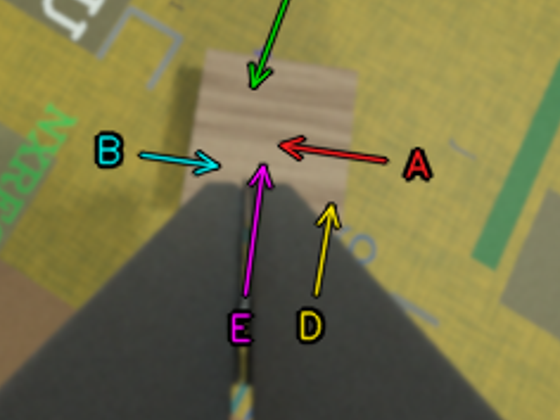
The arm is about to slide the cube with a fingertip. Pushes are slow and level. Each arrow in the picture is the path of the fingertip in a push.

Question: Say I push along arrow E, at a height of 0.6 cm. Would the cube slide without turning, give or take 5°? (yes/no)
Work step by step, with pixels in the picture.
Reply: The push goes from (245, 295) to (263, 166).
In the picture, it goes mostly up.
The center of mass is at (269, 141).
The push's line passes through the center of mass.
Pushing up, through the center of mass, slides it with almost no turn.
Answer: yes
